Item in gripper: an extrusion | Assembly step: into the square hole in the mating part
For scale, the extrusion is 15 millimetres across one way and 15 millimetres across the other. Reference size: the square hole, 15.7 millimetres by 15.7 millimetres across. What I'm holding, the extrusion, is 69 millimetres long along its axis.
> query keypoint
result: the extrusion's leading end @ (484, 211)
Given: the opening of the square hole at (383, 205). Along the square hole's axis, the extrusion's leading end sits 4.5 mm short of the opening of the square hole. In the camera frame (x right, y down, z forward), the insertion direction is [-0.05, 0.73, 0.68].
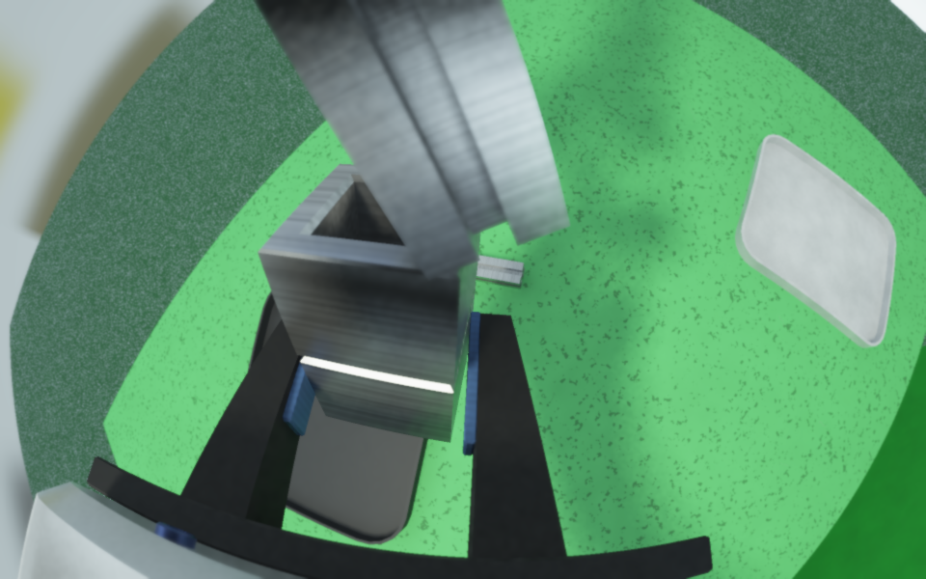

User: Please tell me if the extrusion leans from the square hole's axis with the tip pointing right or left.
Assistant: right
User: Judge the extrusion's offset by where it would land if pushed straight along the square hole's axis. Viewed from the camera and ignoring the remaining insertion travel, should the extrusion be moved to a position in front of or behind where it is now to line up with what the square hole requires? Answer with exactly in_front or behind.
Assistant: behind
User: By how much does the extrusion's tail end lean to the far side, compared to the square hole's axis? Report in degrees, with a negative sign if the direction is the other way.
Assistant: -3
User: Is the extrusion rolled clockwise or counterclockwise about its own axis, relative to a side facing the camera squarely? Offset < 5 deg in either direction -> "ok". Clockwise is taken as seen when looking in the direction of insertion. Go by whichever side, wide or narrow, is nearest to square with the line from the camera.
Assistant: ok
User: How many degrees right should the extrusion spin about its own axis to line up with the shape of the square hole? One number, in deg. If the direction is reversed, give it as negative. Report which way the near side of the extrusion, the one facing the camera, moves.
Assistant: -17
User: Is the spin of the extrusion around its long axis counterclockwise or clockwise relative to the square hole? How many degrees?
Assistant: counterclockwise, 17 deg
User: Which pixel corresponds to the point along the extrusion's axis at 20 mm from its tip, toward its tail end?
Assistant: (408, 44)
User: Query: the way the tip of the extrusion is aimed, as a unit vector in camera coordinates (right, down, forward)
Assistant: [0.36, 0.63, 0.69]
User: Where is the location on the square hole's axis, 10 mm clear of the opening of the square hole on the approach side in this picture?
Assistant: (379, 136)
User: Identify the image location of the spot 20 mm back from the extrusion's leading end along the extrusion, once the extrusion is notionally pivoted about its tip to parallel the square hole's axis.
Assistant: (501, 28)
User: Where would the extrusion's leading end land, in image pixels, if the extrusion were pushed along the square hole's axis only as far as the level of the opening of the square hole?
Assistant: (481, 243)
